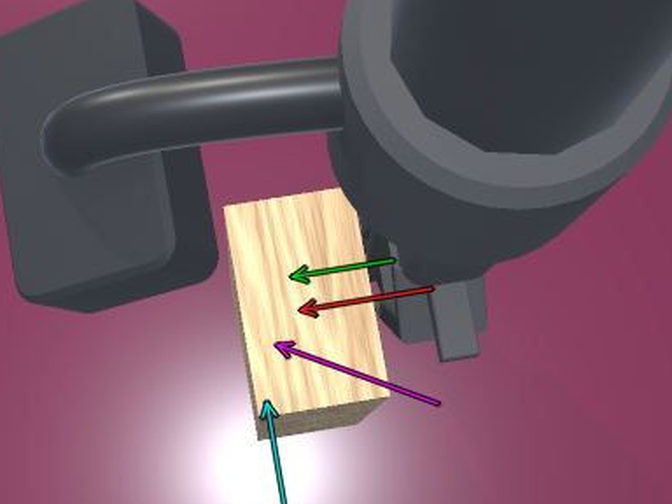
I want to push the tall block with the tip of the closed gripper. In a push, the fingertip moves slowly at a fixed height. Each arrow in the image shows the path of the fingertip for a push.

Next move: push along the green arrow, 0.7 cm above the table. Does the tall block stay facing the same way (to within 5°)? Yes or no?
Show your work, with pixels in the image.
The push goes from (393, 260) to (292, 276).
In the image, it goes mostly left.
The center of mass is at (298, 329). Projected to the push's height, it's at (294, 348).
The push's line passes above the center of mass.
Pushing left, above the center of mass, turns it counterclockwise.
Answer: No
